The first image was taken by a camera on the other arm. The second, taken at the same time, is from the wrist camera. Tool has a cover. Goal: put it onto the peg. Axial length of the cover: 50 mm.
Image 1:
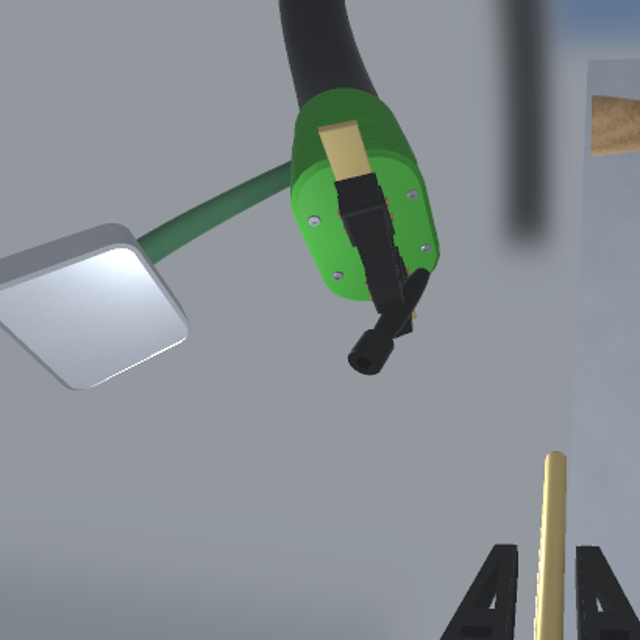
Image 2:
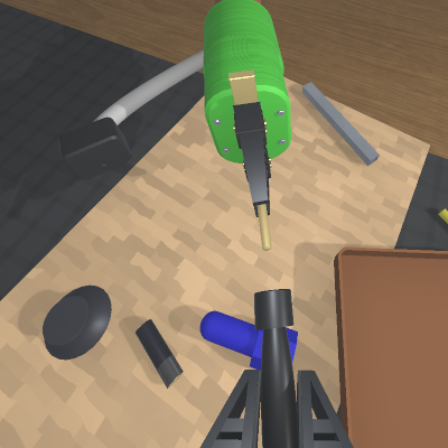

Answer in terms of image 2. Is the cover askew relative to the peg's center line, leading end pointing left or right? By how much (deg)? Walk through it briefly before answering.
Leading end at [272, 291]
30 mm back along its center line: [279, 419]
If it were straight, that would be at [288, 419]
The difference has a component of 9.4 px left
At about 3.82 px/mm, that's 9.4 / 3.82 = 2.5 mm
Its rear end leans asin(2.5 / 30) = 5° that way, so its leading end points right
=> 5° right
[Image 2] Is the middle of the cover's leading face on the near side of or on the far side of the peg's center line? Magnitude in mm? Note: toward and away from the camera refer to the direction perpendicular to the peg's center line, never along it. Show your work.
Image 2: leading end at [272, 291], peg at [267, 249]
Image 1: leading end at [364, 363], peg at [556, 455]
Let g be the gap along the axis, d the offset away from image 2's camera, and s the offset to the right in image 2
s ≈ 0.0 mm
In image 2 it looks 12.5 mm out along the axis: 0.97 g + 0.25 d = 12.5
In image 1 it looks -66.0 mm across the axis (right is positive): 1.0 d + 0.04 s = -66.0
Solving: g = 29.9 mm, d = -66.0 mm
=> 66.0 mm to the near side
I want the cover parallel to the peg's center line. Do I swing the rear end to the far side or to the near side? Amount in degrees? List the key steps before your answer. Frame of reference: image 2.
If it were straight, the cover would be seen about 82° from end-on
It's seen about 86° from end-on
Its rear end leans 86 - 82 = 4° to the far side, so its leading end points to the near side
=> 4° to the near side
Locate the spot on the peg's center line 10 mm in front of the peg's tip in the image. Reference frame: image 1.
[558, 422]
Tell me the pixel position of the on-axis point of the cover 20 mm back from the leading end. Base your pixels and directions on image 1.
[391, 321]
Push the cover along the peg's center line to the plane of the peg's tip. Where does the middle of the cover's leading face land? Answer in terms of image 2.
[261, 203]
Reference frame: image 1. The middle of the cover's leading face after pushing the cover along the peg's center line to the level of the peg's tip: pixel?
[313, 444]
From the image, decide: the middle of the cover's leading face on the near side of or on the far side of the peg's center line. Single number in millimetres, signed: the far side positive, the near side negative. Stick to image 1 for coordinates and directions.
22.6
